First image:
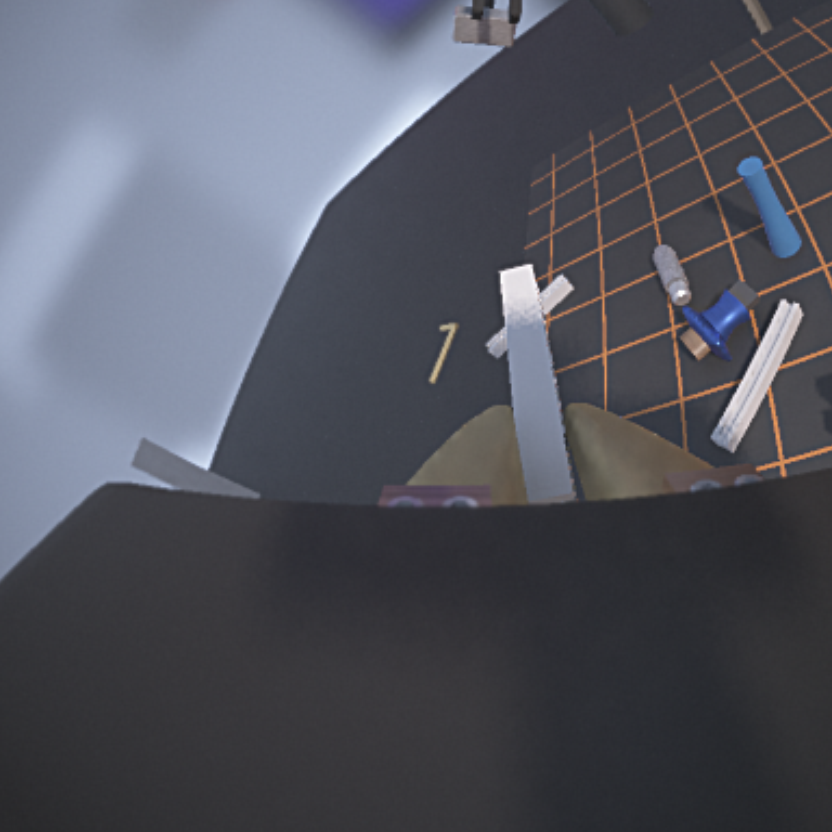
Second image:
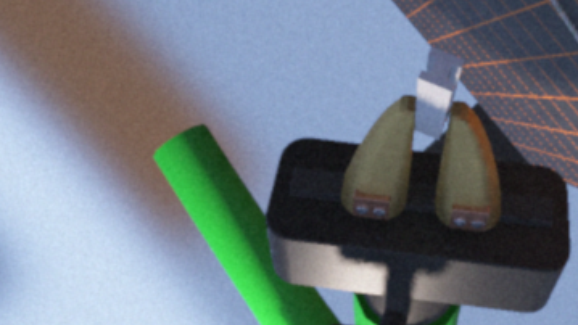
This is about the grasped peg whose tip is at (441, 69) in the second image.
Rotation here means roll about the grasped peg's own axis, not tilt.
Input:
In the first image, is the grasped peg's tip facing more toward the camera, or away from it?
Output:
away
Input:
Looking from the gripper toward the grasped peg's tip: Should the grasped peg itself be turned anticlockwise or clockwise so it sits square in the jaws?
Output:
clockwise
